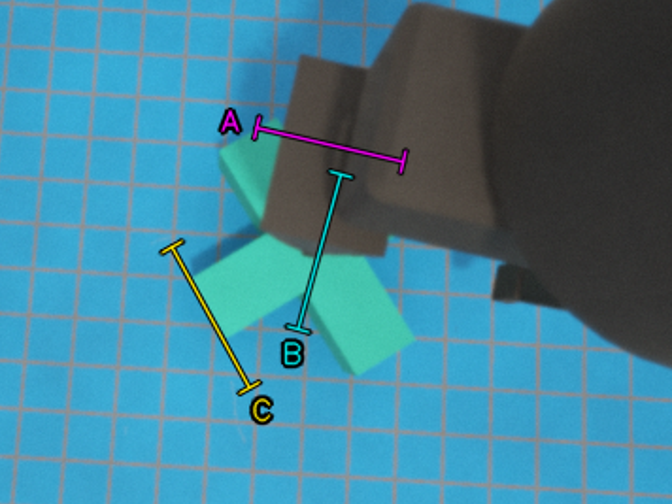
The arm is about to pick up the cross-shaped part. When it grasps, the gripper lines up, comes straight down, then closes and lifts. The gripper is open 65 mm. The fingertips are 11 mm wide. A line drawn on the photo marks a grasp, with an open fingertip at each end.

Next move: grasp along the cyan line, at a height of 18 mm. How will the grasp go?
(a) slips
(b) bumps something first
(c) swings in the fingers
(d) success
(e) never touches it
d
